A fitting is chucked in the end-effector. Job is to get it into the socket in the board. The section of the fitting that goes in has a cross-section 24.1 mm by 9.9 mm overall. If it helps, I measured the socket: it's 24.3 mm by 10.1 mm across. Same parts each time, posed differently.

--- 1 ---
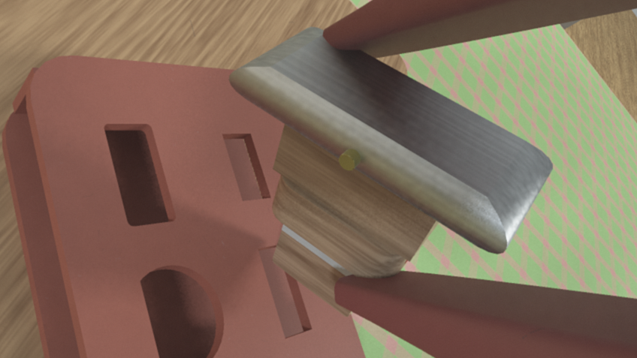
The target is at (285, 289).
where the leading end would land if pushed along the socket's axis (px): (296, 285)

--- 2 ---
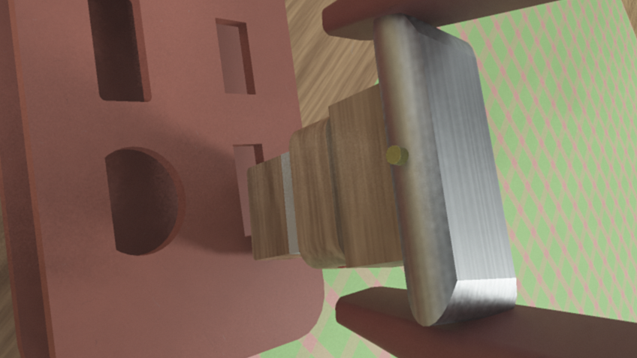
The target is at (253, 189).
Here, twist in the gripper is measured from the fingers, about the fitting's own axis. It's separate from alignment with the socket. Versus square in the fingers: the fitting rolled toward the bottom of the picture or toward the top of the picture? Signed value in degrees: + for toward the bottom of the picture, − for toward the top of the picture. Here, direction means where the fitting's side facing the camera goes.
-9
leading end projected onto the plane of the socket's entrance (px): (258, 215)

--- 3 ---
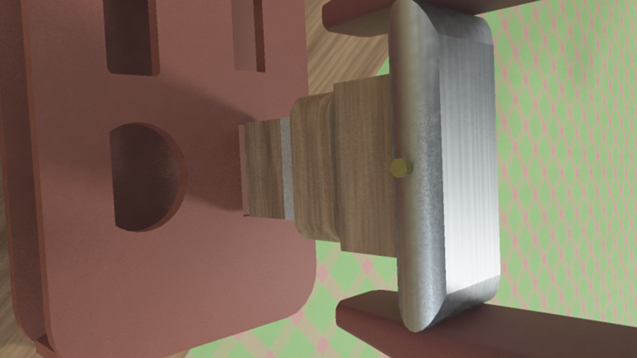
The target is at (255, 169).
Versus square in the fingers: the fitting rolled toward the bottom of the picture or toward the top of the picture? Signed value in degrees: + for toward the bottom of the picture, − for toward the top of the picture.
0
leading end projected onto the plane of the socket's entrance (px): (255, 169)

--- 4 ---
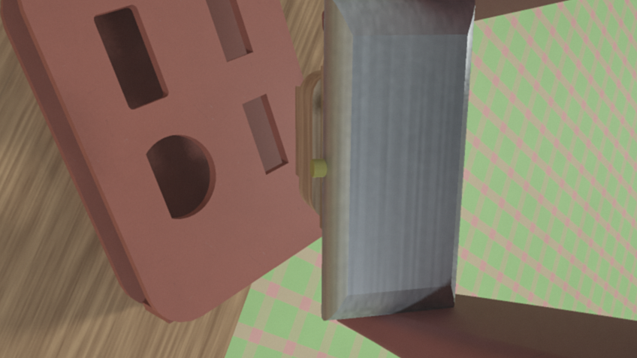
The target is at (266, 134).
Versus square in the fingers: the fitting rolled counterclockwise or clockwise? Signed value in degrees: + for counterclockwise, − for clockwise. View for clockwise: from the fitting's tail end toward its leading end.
0
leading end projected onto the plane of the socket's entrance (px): (252, 133)

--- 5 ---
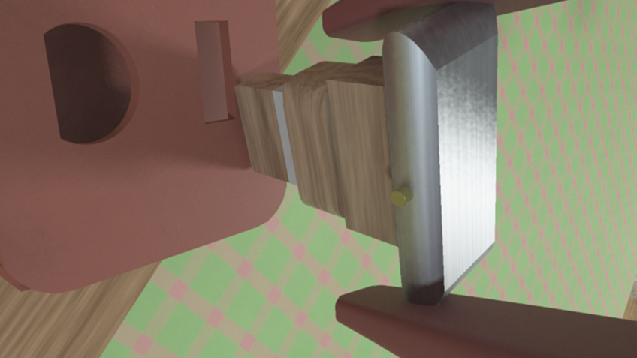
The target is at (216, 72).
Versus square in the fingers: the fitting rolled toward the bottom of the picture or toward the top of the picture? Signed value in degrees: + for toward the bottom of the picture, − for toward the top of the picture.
23
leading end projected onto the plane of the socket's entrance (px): (252, 121)

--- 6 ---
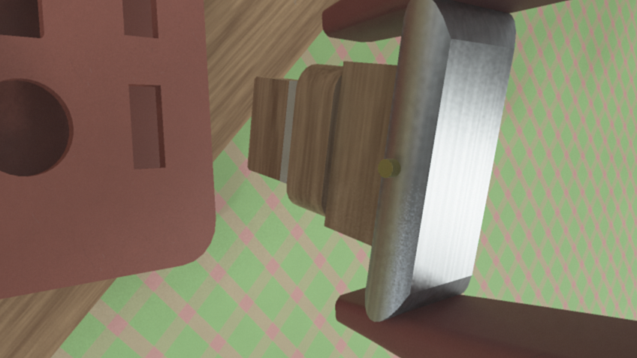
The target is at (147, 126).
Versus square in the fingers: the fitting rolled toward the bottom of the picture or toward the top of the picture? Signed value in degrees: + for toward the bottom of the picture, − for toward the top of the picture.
0
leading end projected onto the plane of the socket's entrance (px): (201, 132)

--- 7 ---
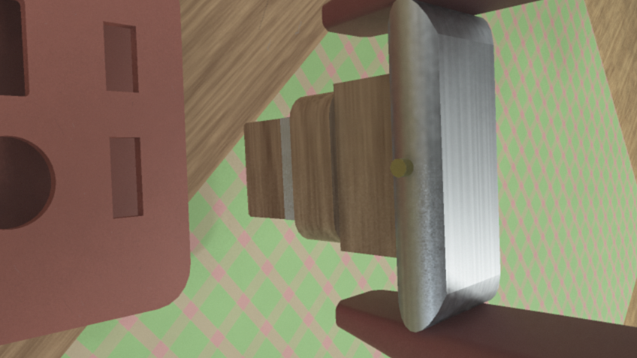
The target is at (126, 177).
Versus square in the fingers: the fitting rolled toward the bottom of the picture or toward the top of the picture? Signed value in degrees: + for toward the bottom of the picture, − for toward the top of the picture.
0
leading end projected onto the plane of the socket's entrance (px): (173, 171)

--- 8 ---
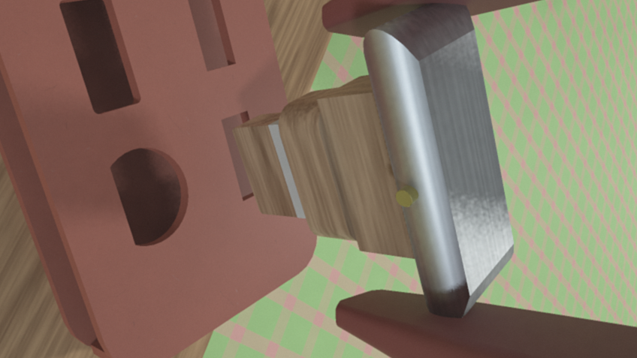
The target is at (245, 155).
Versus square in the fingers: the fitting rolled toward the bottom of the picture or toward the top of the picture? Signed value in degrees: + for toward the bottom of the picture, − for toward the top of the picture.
21
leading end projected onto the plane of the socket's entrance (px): (227, 165)
